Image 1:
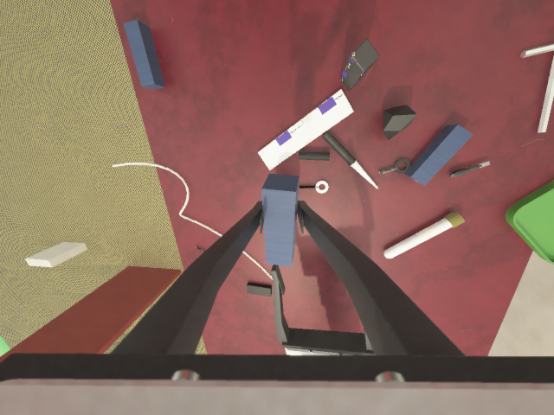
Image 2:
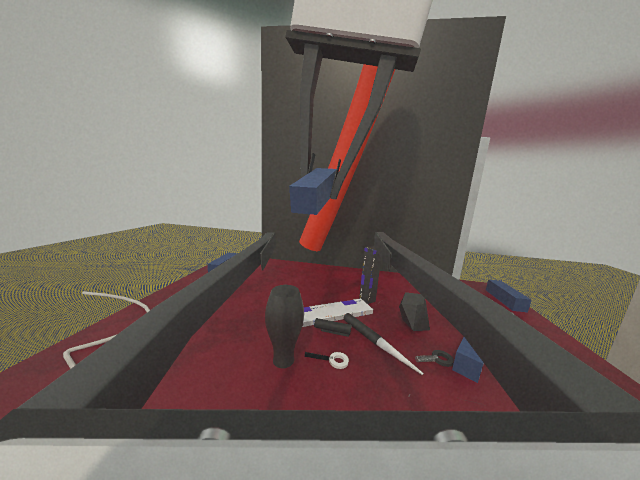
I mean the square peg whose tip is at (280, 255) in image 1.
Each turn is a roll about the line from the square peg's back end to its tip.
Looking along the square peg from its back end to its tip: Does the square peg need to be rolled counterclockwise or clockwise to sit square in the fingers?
counterclockwise
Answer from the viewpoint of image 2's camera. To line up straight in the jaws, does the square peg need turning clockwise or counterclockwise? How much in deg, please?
clockwise, 10°
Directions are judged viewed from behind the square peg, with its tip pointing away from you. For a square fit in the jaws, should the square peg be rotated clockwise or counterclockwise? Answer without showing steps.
counterclockwise
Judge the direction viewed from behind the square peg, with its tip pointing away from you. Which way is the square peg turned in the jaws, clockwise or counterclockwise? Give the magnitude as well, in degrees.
clockwise, 10°
